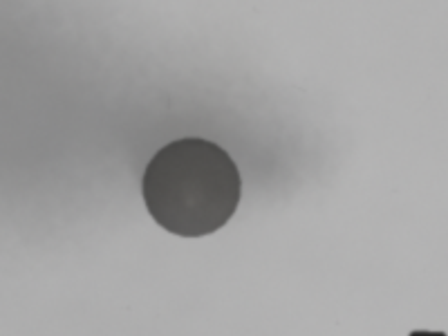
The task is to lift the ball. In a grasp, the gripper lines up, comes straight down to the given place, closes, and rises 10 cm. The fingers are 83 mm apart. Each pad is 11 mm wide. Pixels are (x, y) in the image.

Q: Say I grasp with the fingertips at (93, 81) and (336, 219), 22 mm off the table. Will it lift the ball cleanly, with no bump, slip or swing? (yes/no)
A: no
